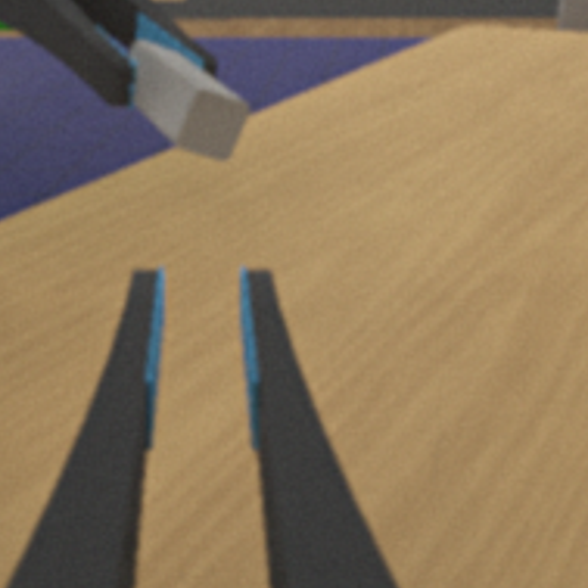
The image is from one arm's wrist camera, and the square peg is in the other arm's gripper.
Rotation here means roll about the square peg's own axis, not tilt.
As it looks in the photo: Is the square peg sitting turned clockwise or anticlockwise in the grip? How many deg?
18.5 degrees clockwise
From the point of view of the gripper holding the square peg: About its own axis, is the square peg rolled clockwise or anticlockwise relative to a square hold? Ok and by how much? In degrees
18.5 degrees anticlockwise
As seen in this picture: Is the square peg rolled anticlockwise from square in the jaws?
no
